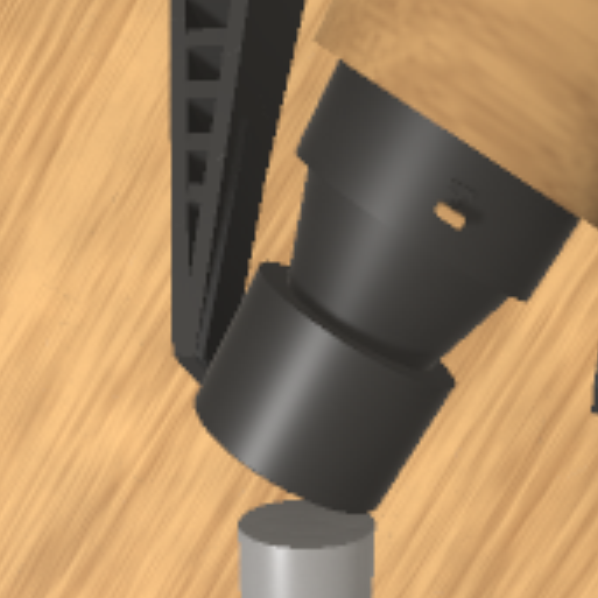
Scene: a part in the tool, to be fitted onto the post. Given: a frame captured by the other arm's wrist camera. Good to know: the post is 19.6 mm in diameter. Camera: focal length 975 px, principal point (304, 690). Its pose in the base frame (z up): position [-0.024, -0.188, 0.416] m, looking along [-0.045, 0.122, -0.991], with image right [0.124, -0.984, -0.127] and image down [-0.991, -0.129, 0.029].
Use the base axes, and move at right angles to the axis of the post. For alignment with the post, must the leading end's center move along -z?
no

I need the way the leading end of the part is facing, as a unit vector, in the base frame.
[-0.80, 0.44, -0.41]

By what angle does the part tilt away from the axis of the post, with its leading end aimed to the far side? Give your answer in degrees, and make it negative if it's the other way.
4

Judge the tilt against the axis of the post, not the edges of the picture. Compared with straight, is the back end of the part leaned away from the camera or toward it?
Toward the camera

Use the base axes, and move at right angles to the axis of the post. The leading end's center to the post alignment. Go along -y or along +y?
-y

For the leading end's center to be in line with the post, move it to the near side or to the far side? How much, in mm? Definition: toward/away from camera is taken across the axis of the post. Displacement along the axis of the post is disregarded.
near side, 9 mm

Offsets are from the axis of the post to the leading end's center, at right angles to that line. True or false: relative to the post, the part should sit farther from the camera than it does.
False

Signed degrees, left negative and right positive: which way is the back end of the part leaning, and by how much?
+29°

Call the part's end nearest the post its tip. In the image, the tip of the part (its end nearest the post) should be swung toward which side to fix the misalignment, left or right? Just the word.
right

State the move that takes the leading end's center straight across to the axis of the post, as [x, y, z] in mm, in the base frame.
[-4.0, -4.1, 7.8]

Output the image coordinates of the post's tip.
(306, 522)

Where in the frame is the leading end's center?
(289, 451)

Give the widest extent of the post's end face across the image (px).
137 px

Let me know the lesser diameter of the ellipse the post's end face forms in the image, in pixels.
49 px

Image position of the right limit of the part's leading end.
(379, 498)

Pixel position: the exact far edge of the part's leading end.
(292, 417)

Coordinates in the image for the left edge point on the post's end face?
(238, 522)

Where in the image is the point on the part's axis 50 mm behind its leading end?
(483, 102)

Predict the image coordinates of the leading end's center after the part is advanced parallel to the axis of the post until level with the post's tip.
(289, 500)

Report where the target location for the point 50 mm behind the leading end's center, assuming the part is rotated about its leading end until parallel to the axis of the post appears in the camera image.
(285, 42)
